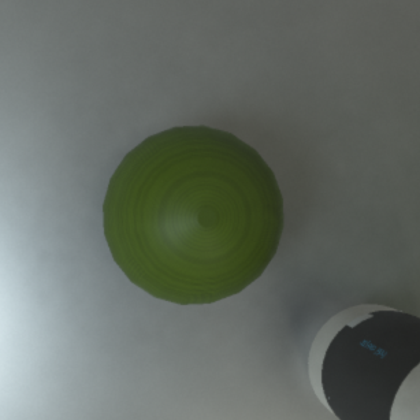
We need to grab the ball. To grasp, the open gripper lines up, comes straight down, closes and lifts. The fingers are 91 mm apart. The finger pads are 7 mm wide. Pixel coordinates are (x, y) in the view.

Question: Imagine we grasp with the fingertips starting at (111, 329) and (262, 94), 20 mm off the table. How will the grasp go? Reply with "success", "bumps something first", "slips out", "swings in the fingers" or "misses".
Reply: success
